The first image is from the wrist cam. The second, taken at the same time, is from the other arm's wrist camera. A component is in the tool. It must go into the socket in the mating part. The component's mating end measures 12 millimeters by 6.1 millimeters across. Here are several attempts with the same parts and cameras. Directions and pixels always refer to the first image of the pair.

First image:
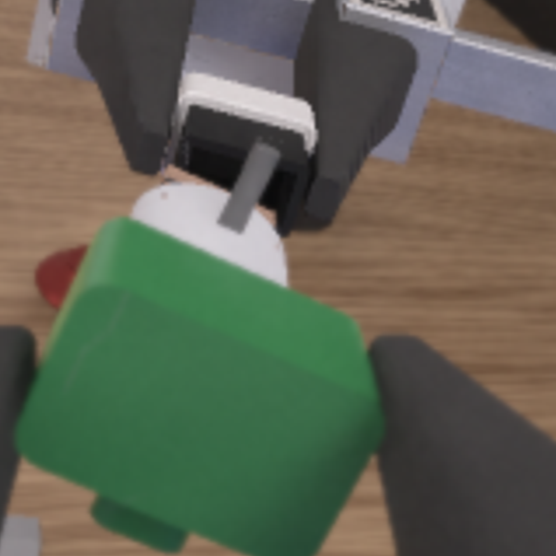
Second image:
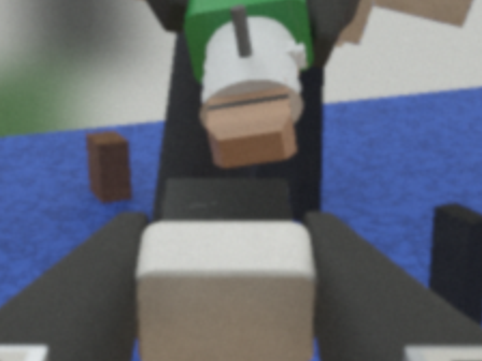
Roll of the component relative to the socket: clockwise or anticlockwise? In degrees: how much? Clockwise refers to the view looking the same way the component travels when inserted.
clockwise, 10°
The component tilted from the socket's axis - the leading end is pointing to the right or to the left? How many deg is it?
0°
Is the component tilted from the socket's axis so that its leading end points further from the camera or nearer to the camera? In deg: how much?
further, 4°
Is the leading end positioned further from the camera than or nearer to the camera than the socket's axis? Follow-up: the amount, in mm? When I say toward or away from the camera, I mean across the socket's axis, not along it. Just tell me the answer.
nearer, 3 mm
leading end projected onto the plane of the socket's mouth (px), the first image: (211, 163)

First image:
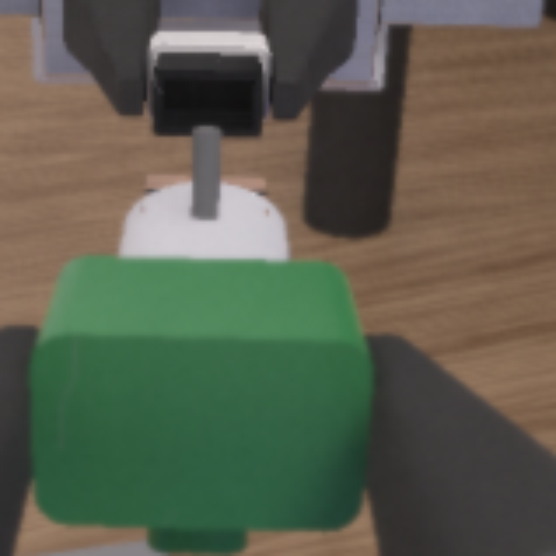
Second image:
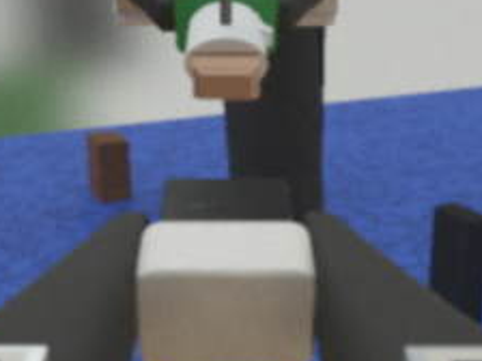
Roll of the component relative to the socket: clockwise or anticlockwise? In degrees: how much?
0°
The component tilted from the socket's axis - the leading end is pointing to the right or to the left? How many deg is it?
0°
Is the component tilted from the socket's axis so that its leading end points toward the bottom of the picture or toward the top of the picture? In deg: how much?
0°
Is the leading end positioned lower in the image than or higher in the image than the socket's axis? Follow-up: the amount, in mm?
0 mm
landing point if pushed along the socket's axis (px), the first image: (207, 104)

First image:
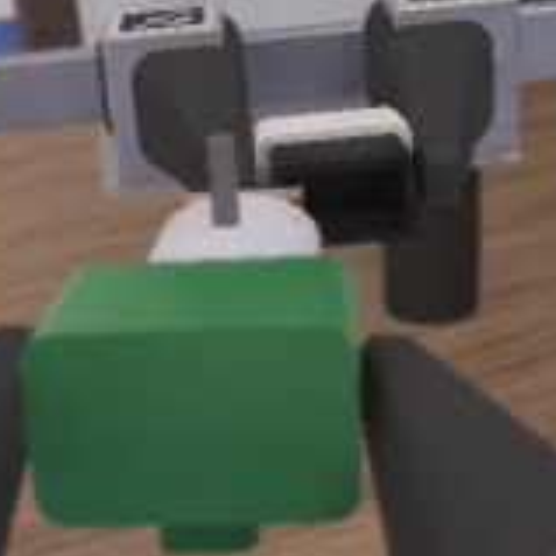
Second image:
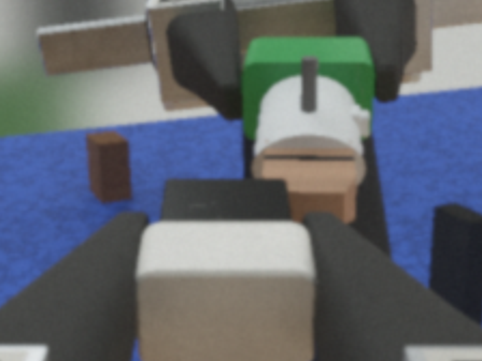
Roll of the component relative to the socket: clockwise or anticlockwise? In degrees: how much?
clockwise, 2°
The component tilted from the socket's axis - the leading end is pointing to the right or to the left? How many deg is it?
right, 5°
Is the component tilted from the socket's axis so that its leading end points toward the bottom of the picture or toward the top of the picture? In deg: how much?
up, 2°
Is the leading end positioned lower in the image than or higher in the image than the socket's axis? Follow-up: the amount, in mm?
lower, 1 mm
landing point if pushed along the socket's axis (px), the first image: (247, 210)

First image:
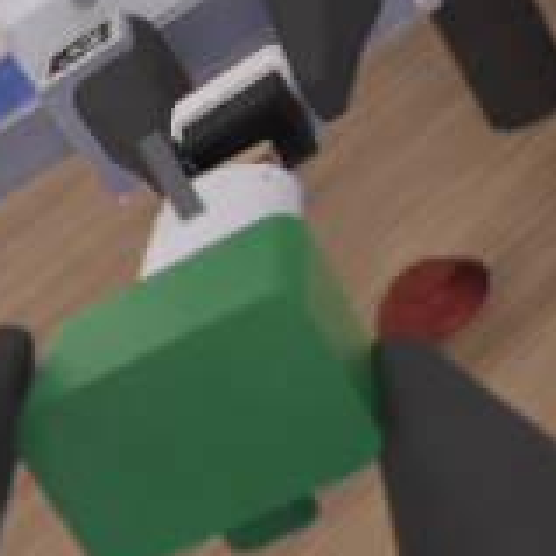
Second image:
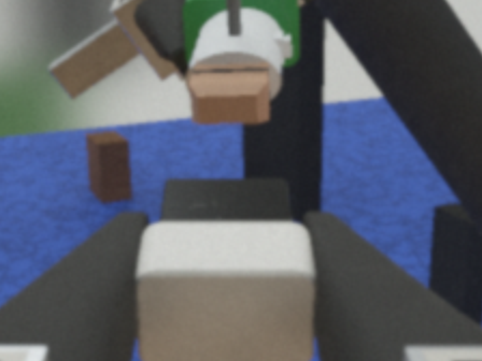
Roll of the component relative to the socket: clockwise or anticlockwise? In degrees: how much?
clockwise, 3°
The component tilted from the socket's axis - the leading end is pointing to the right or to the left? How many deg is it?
right, 3°
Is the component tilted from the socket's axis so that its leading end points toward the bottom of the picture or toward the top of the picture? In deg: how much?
up, 2°
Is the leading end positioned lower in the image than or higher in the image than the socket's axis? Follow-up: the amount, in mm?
higher, 3 mm
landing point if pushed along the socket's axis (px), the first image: (230, 128)

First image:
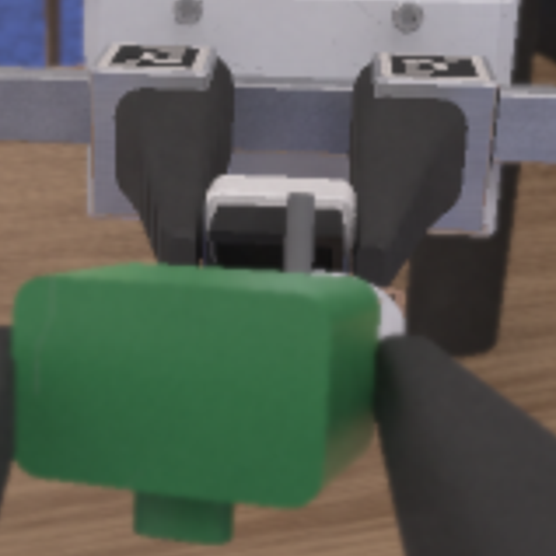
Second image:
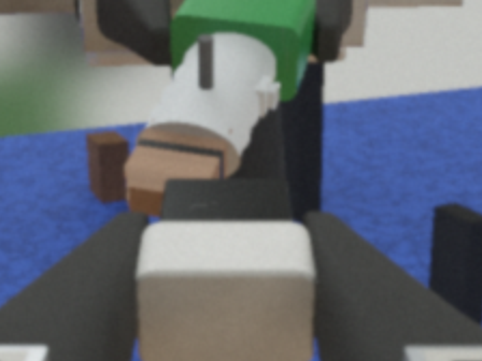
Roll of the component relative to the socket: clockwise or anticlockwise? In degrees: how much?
anticlockwise, 2°
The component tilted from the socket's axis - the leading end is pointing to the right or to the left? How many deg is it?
right, 14°
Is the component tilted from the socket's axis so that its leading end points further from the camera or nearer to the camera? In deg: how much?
further, 11°
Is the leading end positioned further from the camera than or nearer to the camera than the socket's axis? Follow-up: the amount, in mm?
further, 2 mm
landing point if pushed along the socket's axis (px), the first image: (351, 297)
